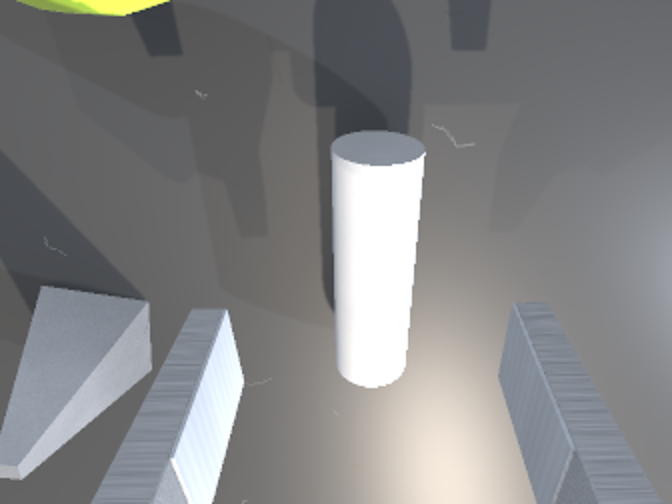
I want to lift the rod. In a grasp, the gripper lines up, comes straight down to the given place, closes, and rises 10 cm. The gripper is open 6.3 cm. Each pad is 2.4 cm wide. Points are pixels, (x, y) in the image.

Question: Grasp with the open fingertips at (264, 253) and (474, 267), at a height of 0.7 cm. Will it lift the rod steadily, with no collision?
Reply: Yes
